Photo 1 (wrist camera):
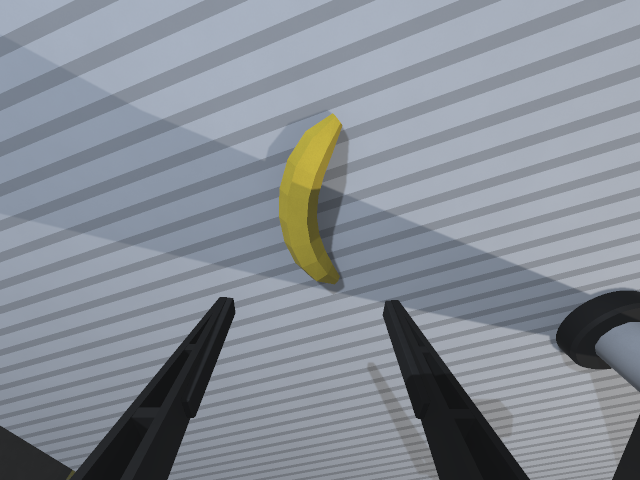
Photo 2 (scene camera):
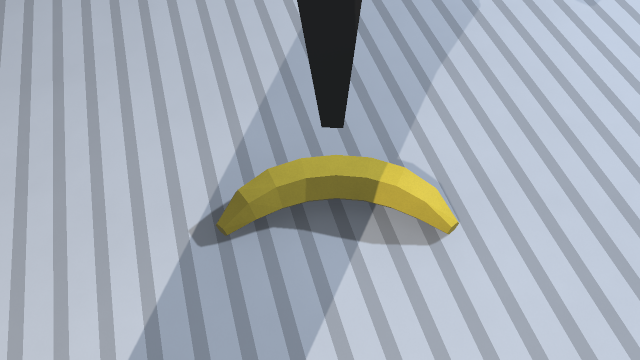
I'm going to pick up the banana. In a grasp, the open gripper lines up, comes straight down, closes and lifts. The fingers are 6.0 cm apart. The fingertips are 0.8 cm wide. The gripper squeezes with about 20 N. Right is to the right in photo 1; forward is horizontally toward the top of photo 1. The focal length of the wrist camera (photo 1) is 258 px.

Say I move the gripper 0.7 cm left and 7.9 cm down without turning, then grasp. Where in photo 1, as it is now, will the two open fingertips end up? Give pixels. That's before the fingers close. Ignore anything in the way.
[256, 224] and [345, 226]

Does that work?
No.
